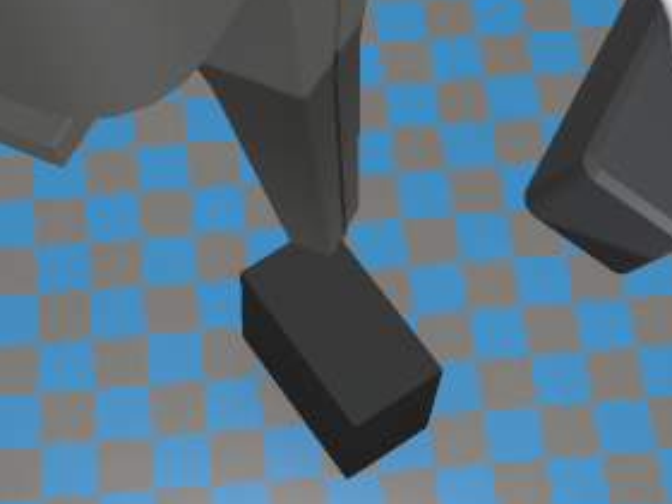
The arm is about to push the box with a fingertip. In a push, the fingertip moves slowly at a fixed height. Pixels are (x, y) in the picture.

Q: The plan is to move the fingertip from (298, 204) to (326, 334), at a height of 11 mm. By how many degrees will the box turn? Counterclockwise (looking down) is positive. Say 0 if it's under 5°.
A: 0
